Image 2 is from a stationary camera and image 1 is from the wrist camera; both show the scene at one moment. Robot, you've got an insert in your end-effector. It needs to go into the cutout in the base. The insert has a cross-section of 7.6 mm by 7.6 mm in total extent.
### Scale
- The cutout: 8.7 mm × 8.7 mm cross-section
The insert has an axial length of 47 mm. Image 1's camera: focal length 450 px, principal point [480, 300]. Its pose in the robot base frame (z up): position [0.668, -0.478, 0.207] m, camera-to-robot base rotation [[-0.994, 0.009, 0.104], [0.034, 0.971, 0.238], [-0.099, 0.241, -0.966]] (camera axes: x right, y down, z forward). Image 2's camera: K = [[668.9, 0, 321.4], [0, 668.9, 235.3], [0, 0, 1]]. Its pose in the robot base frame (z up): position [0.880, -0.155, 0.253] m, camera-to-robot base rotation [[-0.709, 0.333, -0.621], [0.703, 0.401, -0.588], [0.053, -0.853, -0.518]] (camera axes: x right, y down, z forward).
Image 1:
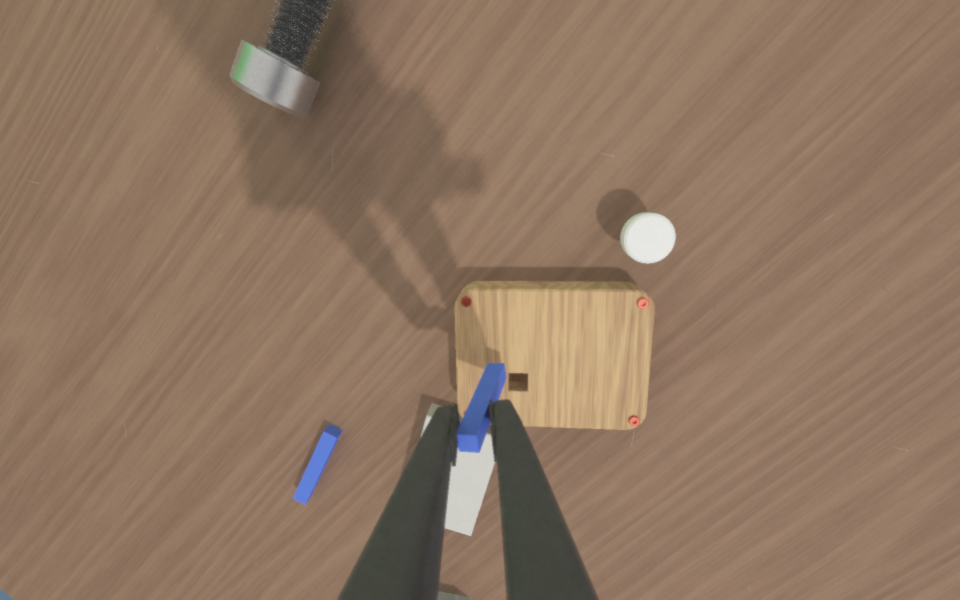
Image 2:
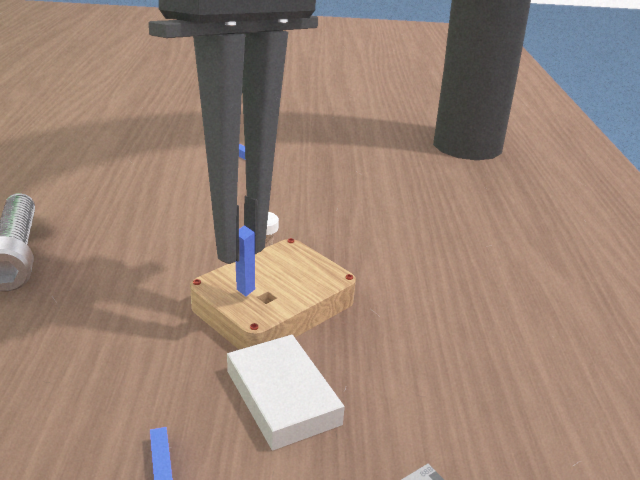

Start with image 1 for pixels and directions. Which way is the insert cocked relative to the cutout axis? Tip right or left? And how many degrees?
right, 8 degrees
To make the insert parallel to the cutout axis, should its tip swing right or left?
left
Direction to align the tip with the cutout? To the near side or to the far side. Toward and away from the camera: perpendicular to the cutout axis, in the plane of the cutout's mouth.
far side
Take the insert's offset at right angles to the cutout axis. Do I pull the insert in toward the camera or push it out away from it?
Push it out away from the camera, 7.0 mm.
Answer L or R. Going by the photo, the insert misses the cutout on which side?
L
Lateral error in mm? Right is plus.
-9.8 mm
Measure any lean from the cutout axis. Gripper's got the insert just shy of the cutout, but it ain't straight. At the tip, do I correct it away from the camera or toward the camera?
Away
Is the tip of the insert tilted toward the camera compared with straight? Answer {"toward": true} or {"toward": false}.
{"toward": true}
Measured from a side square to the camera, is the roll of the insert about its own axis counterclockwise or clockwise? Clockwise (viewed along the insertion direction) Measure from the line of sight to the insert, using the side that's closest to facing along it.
counterclockwise
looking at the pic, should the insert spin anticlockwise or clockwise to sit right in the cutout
clockwise
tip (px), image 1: [497, 370]
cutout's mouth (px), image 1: [518, 382]
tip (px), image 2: [245, 289]
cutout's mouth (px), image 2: [266, 297]
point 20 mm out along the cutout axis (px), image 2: [267, 269]
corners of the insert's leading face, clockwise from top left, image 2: [236, 289], [246, 282], [255, 289], [245, 296]
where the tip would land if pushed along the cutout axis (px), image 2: [246, 297]
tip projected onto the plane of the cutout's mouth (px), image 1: [497, 365]
